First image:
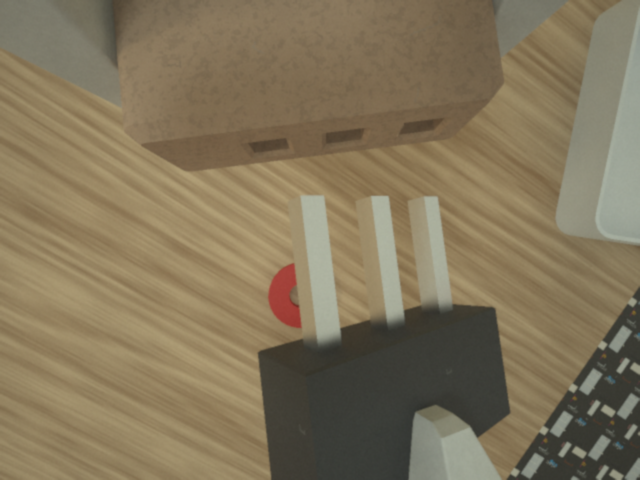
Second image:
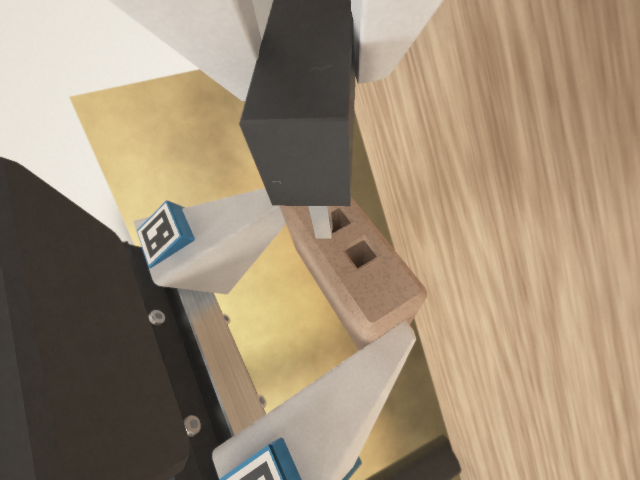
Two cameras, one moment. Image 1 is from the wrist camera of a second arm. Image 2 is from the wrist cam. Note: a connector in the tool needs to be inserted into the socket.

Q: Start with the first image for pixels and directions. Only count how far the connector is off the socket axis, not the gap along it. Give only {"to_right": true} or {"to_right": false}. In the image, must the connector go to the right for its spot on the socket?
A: {"to_right": false}

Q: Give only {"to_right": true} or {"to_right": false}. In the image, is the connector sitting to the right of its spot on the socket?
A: {"to_right": true}

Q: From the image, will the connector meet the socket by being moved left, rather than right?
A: Yes
